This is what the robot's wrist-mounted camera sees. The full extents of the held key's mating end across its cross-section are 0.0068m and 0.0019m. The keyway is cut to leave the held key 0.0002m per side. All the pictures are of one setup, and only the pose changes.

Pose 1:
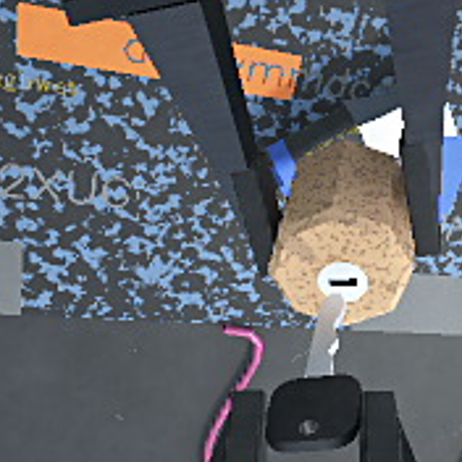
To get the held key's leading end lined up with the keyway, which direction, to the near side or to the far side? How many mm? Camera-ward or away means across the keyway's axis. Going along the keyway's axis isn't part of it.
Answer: 0 mm
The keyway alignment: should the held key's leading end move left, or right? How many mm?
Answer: right, 1 mm
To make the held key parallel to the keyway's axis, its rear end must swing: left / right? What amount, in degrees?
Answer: right, 1.2°
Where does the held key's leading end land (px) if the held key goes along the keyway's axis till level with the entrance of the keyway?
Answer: [338, 282]

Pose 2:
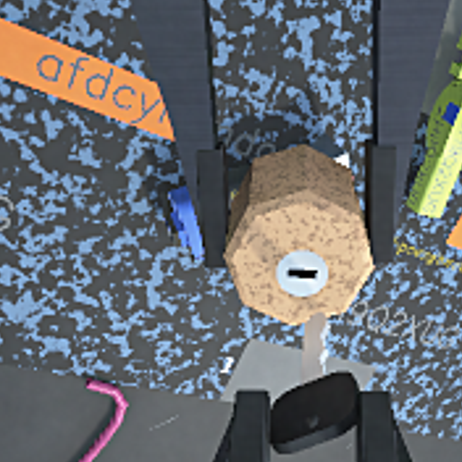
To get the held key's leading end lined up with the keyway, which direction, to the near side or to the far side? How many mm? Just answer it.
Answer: near side, 12 mm
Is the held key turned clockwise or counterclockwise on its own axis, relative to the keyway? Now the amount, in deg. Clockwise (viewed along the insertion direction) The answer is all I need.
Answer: counterclockwise, 31.3°
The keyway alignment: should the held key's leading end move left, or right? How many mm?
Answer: left, 4 mm
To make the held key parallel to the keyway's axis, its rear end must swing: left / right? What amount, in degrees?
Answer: right, 3.2°
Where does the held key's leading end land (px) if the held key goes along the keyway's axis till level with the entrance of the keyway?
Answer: [318, 313]

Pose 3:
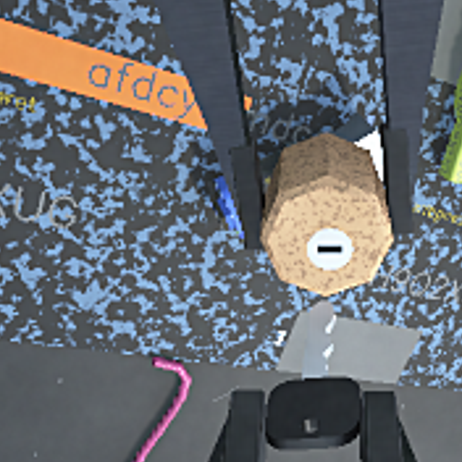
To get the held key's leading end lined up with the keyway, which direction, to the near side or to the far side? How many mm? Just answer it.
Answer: near side, 1 mm
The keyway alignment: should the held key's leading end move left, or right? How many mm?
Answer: right, 2 mm
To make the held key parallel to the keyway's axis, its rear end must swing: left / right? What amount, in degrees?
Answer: right, 3.6°
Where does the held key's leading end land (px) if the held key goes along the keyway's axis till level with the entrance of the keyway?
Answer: [324, 253]

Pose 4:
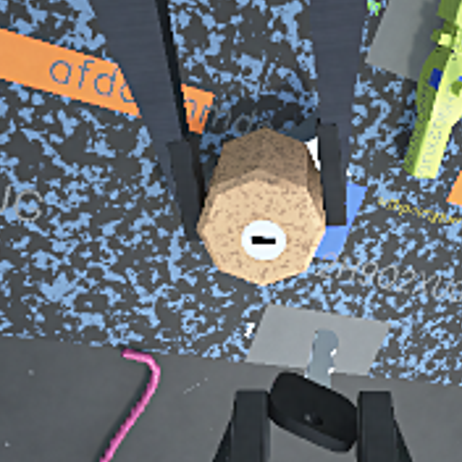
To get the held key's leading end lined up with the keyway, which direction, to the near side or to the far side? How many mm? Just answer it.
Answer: near side, 7 mm
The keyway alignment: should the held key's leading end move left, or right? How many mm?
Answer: left, 19 mm
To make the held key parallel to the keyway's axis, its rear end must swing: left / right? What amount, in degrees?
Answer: right, 5.7°
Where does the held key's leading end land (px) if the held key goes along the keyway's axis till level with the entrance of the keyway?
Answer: [327, 263]
